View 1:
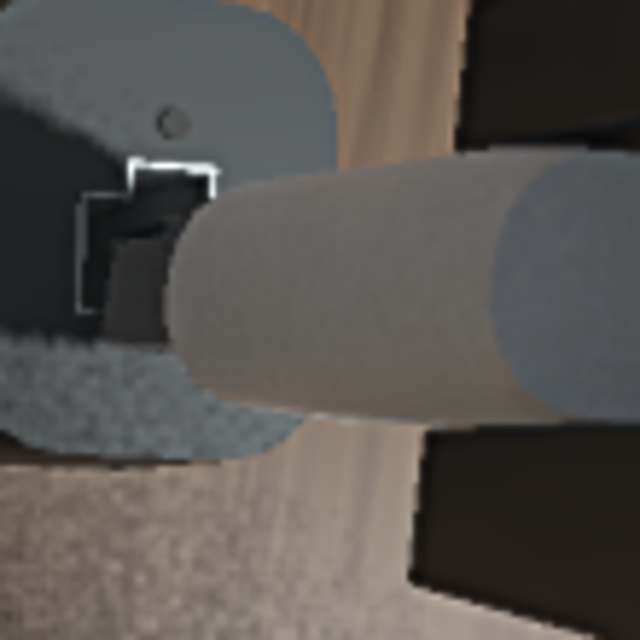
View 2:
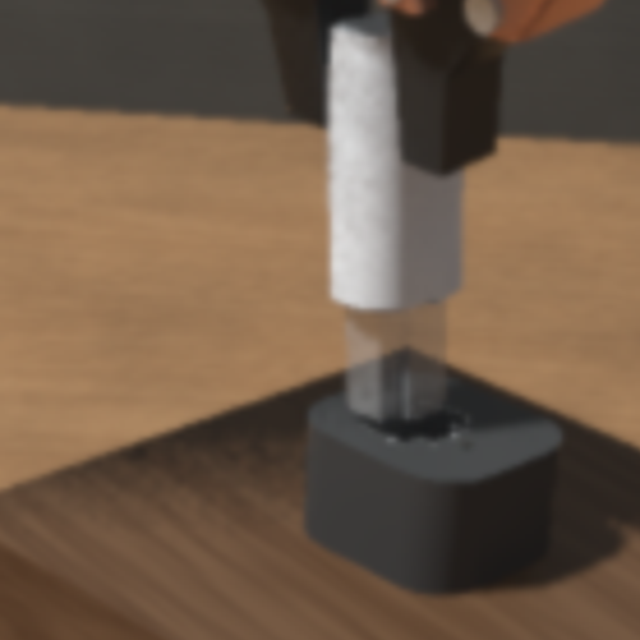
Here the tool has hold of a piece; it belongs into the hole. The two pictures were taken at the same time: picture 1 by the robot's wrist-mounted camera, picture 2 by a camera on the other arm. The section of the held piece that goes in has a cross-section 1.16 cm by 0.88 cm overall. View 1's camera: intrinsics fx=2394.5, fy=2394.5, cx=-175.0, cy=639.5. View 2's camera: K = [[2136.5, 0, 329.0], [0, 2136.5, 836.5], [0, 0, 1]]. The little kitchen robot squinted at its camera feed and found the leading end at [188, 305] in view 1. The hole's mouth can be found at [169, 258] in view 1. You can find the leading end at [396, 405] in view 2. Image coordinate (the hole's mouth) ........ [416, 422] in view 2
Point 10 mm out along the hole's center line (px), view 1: [240, 238]
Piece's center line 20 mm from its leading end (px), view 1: [340, 301]
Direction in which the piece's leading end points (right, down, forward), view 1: [-0.29, -0.12, 0.95]
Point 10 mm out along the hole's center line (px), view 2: [422, 351]
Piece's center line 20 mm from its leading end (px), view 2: [397, 255]
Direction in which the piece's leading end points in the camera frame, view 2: [0.01, 0.85, 0.53]
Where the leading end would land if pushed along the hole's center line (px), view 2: [395, 416]
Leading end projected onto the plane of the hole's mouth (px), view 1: [178, 308]
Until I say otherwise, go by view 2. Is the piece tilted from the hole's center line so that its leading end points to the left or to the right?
Right
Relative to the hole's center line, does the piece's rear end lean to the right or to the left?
Left
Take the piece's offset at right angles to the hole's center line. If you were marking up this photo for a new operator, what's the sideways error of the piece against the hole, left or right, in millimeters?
Left, 3 mm
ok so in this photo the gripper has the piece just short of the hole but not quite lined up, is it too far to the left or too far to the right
too far to the left
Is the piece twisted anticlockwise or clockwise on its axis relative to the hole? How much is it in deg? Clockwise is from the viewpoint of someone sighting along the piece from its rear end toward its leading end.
4° clockwise
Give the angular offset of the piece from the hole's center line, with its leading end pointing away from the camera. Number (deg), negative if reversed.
-4
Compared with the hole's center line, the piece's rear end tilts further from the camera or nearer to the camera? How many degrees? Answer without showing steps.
4° further
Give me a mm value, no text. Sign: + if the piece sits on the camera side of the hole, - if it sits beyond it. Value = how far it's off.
-2
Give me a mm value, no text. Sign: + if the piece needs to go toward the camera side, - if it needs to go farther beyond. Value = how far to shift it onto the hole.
2
